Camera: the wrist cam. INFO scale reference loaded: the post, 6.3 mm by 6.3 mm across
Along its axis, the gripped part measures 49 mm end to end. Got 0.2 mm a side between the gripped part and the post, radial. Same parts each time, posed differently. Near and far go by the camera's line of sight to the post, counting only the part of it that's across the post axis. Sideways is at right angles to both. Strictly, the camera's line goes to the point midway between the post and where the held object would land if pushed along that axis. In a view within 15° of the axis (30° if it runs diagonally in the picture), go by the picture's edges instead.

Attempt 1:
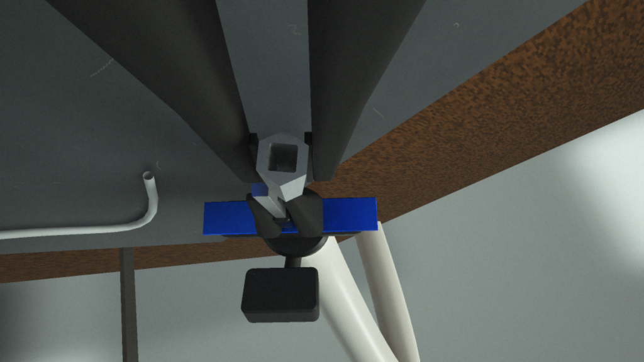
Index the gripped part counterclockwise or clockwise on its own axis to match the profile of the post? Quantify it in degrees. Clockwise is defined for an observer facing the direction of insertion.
5.9° counterclockwise
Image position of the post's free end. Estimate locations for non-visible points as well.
(260, 188)
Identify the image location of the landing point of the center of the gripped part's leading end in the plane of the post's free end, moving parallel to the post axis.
(287, 184)

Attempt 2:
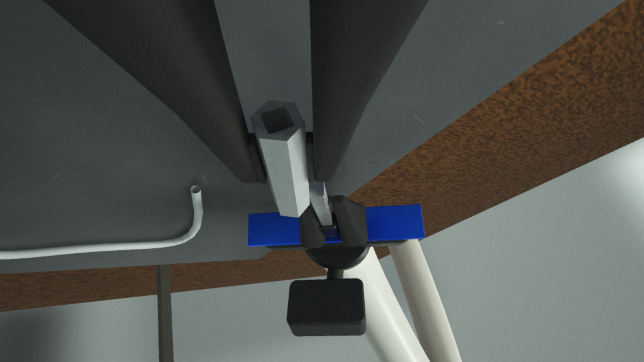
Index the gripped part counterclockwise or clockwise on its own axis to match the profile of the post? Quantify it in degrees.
21.8° clockwise
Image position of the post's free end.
(315, 188)
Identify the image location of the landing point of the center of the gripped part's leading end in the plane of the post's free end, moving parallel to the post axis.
(293, 203)

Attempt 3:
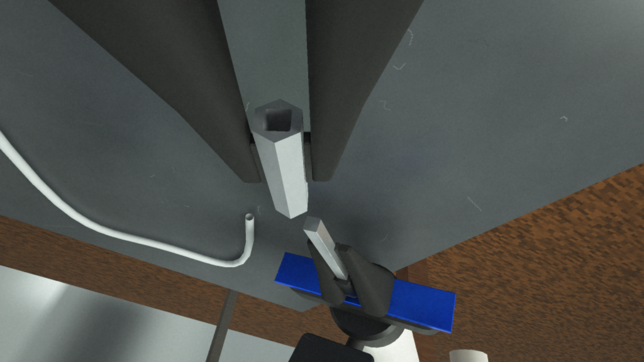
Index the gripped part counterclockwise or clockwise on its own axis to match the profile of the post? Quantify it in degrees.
15.5° clockwise
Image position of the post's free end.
(311, 223)
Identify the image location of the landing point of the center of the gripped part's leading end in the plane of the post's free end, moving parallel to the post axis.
(304, 221)

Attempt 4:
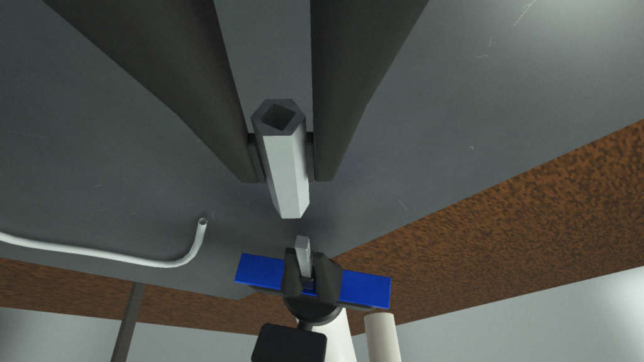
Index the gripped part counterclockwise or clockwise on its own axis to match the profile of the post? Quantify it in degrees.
18.6° counterclockwise
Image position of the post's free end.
(301, 242)
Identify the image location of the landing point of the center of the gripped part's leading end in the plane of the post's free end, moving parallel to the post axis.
(298, 240)

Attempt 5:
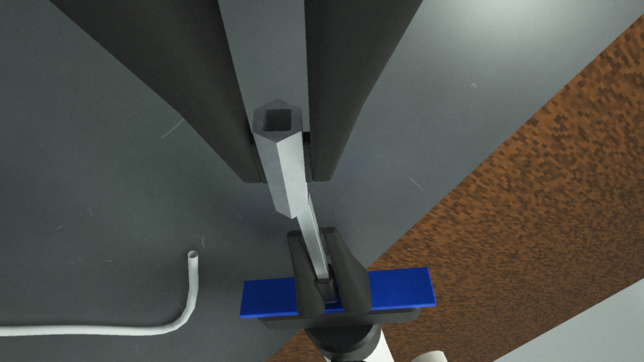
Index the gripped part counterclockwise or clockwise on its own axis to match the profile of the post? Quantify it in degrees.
0.0°
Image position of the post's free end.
(301, 198)
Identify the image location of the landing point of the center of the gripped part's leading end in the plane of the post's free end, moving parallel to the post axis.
(292, 204)

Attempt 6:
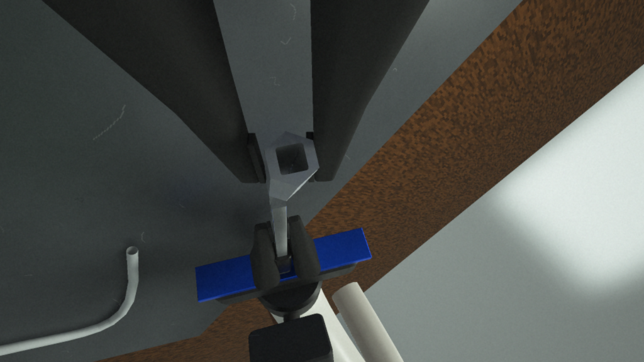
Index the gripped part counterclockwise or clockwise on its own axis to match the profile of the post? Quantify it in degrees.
1.2° clockwise
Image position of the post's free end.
(277, 201)
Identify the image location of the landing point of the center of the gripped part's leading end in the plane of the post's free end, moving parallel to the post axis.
(282, 199)

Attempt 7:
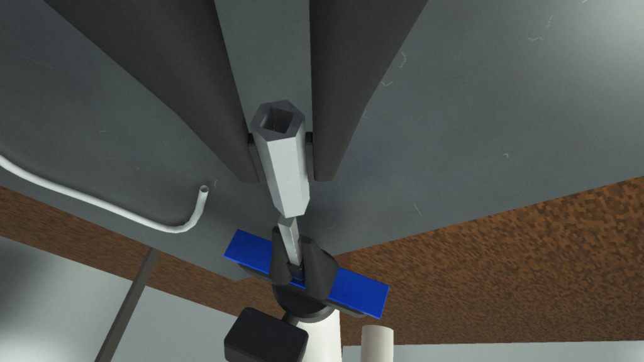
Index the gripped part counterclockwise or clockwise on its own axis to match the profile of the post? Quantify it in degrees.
3.1° clockwise
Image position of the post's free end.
(286, 219)
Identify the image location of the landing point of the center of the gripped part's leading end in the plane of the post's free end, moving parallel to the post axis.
(295, 223)
